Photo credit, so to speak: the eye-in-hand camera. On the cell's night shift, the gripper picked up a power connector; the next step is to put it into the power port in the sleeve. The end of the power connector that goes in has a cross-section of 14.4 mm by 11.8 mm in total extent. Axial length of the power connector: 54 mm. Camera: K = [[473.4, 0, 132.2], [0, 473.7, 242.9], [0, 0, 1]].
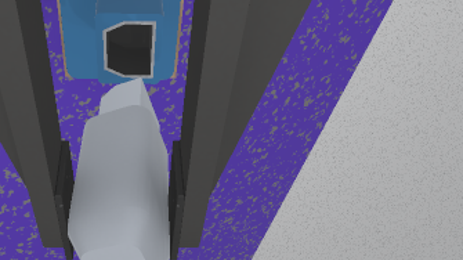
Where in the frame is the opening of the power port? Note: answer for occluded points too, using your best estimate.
[129, 50]
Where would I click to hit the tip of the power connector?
[129, 107]
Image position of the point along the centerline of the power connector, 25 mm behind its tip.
[124, 169]
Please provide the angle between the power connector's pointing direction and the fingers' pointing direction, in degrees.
86
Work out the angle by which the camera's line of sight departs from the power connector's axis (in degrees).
33
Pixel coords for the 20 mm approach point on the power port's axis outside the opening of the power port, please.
[128, 93]
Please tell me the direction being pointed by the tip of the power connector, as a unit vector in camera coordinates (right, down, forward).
[0.04, -0.75, 0.66]
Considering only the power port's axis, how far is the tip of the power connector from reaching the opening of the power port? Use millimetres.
19.7 mm
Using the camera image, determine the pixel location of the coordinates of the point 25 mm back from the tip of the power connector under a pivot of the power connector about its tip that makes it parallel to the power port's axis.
[128, 175]
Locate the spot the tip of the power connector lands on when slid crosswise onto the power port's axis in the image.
[128, 93]
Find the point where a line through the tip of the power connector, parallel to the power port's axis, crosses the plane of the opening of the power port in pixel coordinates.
[129, 65]
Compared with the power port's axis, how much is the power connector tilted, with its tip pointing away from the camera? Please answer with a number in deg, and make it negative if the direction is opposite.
4
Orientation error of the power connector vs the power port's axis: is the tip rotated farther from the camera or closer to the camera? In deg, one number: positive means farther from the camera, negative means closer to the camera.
4
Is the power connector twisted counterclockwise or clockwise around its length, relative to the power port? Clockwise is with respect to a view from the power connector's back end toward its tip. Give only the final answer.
Counterclockwise
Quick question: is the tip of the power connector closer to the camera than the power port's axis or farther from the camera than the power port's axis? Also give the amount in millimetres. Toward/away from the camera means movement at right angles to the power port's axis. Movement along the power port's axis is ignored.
4.4 mm farther
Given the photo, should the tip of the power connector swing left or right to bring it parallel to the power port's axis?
Left
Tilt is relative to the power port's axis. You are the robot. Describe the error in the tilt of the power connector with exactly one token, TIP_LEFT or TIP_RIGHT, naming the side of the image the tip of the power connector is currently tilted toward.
TIP_RIGHT
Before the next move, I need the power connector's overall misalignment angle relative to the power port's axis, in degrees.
4
